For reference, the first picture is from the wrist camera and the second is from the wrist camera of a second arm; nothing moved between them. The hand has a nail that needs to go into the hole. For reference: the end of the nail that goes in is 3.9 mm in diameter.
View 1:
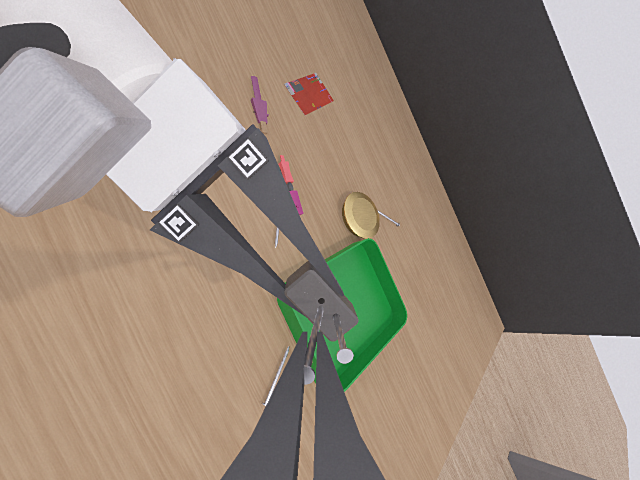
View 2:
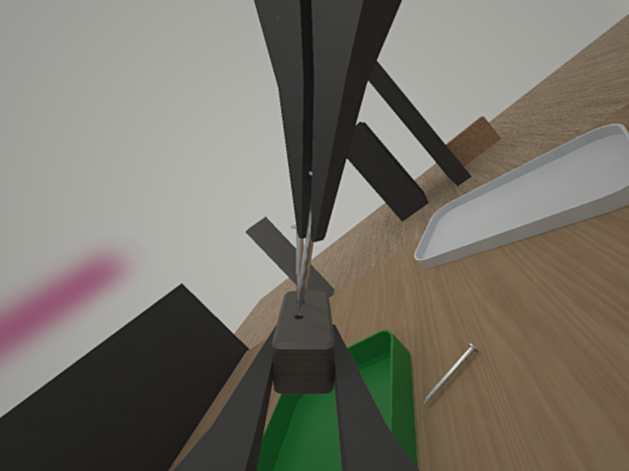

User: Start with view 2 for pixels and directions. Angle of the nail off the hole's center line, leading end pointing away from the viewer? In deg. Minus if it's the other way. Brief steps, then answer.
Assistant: Leading end at (299, 307)
30 mm back along its center line: (308, 248)
If it were straight, that would be at (298, 245)
The difference has a component of 2.0 px toward the viewer
At about 0.59 px/mm, that's 2.0 / 0.59 = 3.4 mm
Its tail end leans asin(3.4 / 30) = 7° that way, so its leading end points away from the viewer
Final answer: 7

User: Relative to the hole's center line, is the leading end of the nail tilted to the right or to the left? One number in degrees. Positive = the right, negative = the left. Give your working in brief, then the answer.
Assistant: Leading end at (299, 307)
30 mm back along its center line: (308, 248)
If it were straight, that would be at (298, 245)
The difference has a component of 9.5 px to the right
At about 2.3 px/mm, that's 9.5 / 2.3 = 4.1 mm
Its tail end leans asin(4.1 / 30) = 8° that way, so its leading end points to the left
Final answer: -8
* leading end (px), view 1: (321, 305)
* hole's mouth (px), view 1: (321, 301)
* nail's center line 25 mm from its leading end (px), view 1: (316, 326)
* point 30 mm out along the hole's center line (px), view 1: (324, 325)
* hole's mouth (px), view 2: (299, 316)
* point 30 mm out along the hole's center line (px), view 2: (298, 255)
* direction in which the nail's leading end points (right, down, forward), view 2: [-0.14, 0.94, 0.31]
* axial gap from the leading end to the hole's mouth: 4.5 mm
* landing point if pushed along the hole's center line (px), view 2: (299, 316)
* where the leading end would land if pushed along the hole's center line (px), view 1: (321, 301)

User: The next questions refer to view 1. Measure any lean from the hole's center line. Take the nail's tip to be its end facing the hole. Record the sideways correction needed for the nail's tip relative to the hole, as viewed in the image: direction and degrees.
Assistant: Left, 10°
